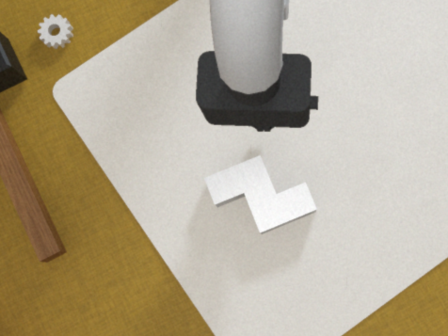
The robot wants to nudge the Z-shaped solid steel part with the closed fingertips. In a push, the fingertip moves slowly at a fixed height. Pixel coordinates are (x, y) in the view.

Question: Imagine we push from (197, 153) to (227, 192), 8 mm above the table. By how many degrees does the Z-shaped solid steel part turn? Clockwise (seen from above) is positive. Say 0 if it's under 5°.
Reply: -14
